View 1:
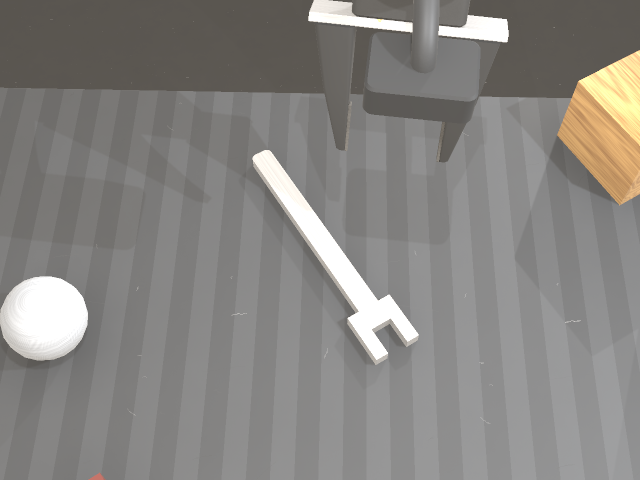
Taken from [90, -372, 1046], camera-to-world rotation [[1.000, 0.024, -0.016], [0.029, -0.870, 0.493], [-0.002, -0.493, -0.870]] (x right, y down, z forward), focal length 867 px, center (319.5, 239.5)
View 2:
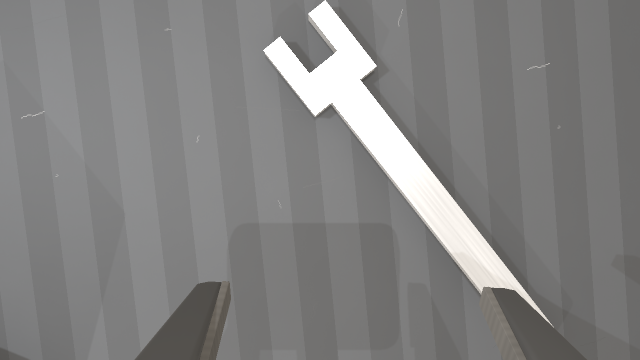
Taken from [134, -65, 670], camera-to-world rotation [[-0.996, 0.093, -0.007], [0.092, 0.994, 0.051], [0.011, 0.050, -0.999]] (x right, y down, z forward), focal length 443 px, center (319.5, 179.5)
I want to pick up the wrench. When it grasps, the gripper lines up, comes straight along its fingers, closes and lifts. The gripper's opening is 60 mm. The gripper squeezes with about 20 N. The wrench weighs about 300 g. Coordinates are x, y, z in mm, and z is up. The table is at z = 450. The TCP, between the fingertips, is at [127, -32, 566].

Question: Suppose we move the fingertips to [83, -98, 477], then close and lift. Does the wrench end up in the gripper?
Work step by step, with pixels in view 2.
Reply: Open fingertips: [356, 68] and [494, 72]
Their height above the table: 27 mm
Way in: clear.
Between the pads: nothing. They close 17 mm short of it.
Answer: No.

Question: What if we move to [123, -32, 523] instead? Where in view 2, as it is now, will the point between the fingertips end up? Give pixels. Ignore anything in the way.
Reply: [356, 253]

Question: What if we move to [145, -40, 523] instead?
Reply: [290, 236]
